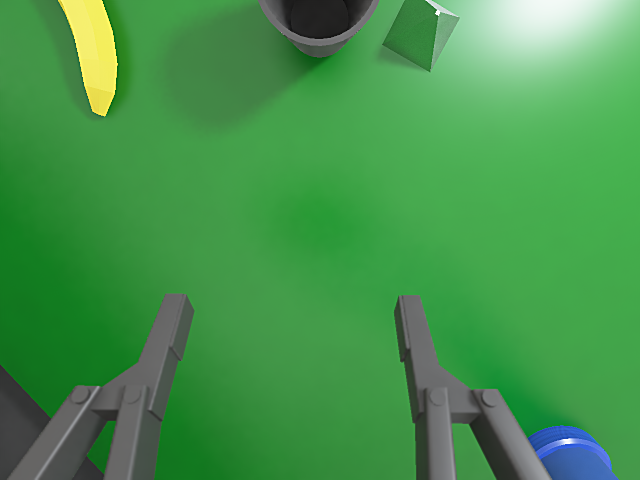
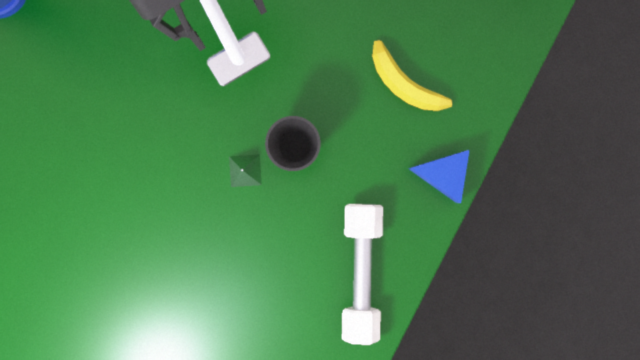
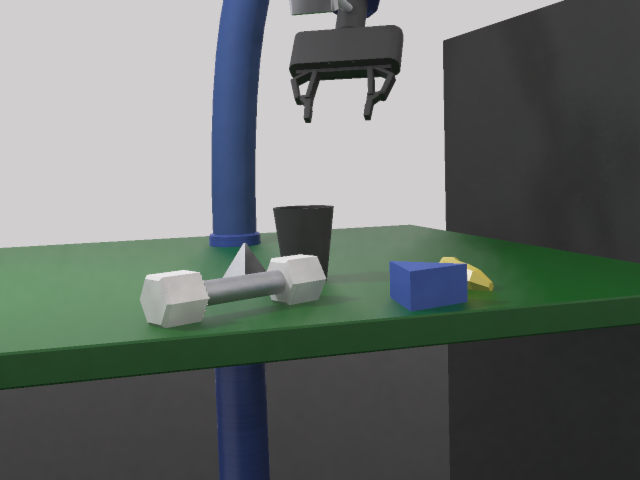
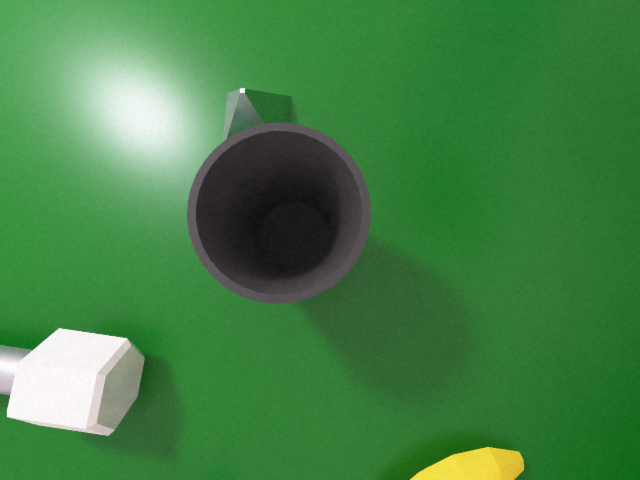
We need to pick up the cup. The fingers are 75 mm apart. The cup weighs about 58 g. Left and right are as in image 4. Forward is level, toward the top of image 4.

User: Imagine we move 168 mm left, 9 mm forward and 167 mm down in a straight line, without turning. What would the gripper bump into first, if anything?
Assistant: The cup
